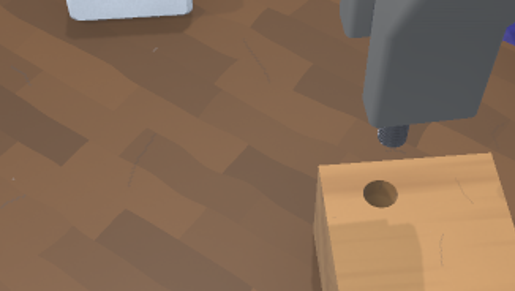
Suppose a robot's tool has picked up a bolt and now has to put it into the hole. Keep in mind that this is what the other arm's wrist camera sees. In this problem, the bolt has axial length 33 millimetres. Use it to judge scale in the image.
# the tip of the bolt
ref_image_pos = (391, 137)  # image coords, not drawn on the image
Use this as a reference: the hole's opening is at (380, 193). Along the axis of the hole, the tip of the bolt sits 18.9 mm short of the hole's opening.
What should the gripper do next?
It's lined up and straight, so push it straight in.
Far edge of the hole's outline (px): (382, 180)
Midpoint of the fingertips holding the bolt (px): (404, 59)
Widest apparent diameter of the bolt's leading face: 29 px
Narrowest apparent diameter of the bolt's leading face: 22 px
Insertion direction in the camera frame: [0.05, 0.57, 0.82]
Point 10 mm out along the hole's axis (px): (385, 165)
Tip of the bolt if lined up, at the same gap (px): (390, 137)
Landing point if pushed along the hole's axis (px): (381, 193)
